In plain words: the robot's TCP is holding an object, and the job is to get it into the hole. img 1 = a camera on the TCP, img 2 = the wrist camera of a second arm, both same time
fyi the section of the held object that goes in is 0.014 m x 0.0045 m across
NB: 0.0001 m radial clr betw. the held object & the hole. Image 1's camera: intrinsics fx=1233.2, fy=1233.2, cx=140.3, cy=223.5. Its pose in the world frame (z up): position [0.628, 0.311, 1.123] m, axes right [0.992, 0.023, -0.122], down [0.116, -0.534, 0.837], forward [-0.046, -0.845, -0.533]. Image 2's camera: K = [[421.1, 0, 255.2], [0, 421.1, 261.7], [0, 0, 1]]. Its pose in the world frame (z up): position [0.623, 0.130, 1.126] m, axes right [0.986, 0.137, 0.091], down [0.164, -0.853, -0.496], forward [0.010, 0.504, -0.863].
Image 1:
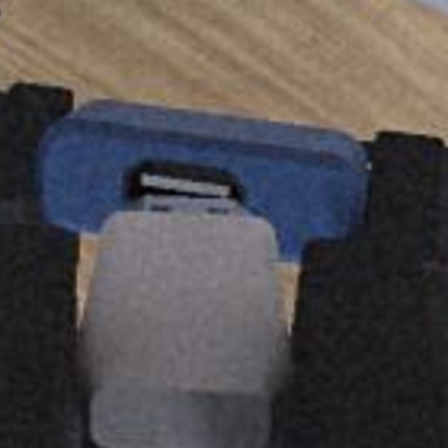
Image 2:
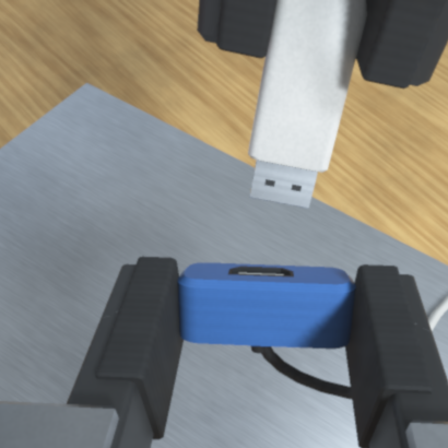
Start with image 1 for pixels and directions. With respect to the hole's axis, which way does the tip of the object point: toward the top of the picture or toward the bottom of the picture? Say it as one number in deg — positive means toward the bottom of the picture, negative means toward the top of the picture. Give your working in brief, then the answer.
Tip at (189, 215)
30 mm back along its center line: (184, 330)
If it were straight, that would be at (131, 302)
The difference has a component of 26.3 px toward the bottom of the picture
At about 10.44 px/mm, that's 26.3 / 10.44 = 2.5 mm
Its tail end leans asin(2.5 / 30) = 5° that way, so its tip points toward the top of the picture
Answer: -5

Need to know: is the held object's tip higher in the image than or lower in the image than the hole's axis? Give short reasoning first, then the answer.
Tip at (189, 215), hole at (183, 187)
Gap along the axis ≈ 17.4 mm
Pushed straight in, it lands at (212, 179)
Its miss has a component of 8.9 px toward the top of the picture
Scale that way ≈ 7.66 px/mm
Offset = 8.9 / 7.66 = 1.2 mm
Answer: Higher

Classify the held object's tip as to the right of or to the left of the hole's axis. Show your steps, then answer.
Tip at (189, 215), hole at (183, 187)
Gap along the axis ≈ 17.4 mm
Pushed straight in, it lands at (212, 179)
Its miss has a component of 29.0 px to the right
Scale that way ≈ 7.8 px/mm
Offset = 29.0 / 7.8 = 3.7 mm
Answer: Right

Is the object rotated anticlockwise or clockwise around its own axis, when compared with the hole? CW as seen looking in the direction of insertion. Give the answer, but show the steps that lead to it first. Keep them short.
Across its tip, its midline runs from (127, 213) to (251, 218)
Matched to the hole, that would run from (127, 209) to (250, 221)
So it's rolled about 3° anticlockwise
Answer: Anticlockwise

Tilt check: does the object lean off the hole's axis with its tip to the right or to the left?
Left

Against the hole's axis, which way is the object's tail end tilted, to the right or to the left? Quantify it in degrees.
Right, 9°
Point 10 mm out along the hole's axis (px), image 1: (169, 207)
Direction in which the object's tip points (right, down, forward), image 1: [0.05, -0.35, 0.93]
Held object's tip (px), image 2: (278, 200)
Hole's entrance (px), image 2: (261, 271)
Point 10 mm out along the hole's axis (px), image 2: (262, 232)
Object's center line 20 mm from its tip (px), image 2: (297, 113)
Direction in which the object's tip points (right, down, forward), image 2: [-0.19, 0.90, 0.39]
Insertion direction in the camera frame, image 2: [-0.03, 0.95, 0.32]
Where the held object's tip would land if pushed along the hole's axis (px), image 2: (275, 269)

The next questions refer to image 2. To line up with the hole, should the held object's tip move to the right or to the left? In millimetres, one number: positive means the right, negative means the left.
-3.6

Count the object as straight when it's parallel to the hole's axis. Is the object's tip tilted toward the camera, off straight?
No.

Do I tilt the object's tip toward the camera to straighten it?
Yes.
